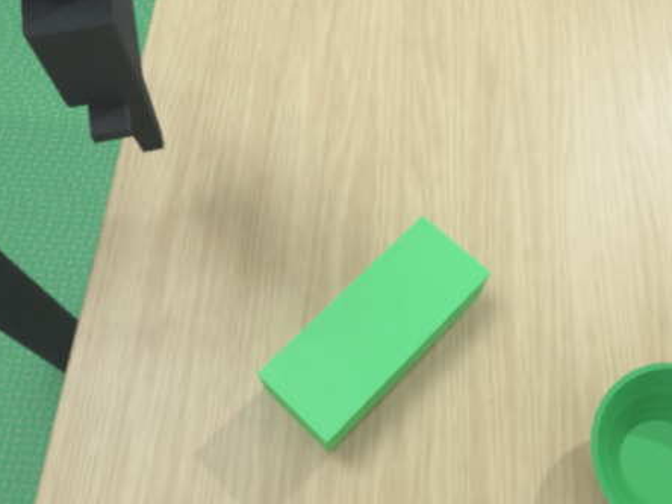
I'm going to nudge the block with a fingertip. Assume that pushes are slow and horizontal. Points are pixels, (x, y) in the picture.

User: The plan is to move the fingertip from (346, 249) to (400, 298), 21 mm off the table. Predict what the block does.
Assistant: It slides, and turns clockwise by about 20° (seen from above).
